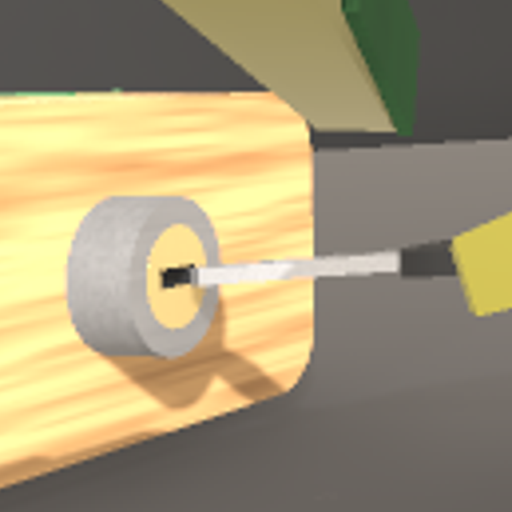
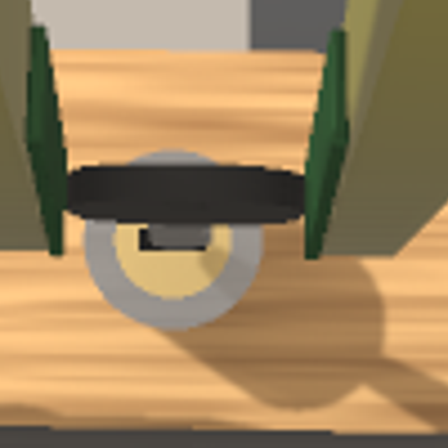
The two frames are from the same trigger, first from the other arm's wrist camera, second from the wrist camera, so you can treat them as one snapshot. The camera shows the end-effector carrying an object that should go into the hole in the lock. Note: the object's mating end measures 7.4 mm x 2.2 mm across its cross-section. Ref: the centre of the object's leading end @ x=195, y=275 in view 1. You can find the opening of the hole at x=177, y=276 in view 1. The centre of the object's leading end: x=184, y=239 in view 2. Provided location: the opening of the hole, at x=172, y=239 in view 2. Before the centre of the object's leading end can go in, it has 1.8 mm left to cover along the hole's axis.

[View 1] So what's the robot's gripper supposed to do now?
Tilt the object's back end 5.0 degrees toward the bottom of the picture, pivoting on its tip. Shift the object 0.0014 m toward the viewer. Then slide it straight in.
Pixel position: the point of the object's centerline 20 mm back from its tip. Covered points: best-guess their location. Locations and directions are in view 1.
x=329, y=265
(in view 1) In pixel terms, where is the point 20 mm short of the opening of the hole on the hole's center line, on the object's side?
x=312, y=280
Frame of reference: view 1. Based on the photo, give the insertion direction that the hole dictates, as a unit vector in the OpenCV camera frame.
[-0.95, 0.02, 0.33]
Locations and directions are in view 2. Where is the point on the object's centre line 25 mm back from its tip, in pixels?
x=185, y=216
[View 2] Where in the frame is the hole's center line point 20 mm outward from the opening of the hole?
x=171, y=238
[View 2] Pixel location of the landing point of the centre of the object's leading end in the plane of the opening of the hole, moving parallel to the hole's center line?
x=184, y=239
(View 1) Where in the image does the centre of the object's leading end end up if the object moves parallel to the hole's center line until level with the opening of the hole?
x=183, y=275
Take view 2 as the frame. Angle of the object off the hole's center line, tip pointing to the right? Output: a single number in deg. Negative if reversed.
-0.1
